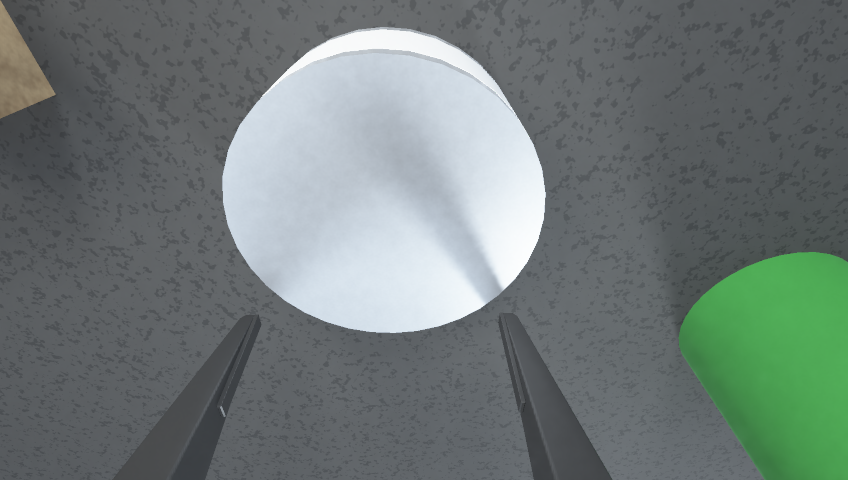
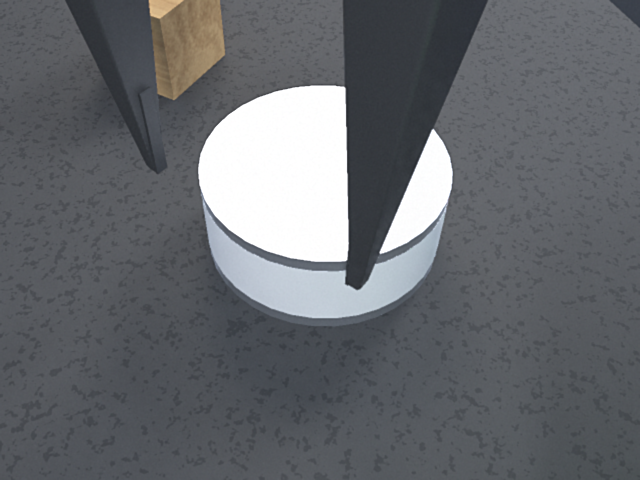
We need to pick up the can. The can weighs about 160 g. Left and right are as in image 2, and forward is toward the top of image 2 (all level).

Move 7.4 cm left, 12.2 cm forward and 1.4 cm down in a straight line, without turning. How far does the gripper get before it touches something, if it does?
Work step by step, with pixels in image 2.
Path of the gripper's tip: (249, 221) to (102, 36)
Height above the table: 3.5 cm to 2.1 cm
After 0.7 cm, a finger hits the can at (337, 261).
Answer: About 0.7 cm
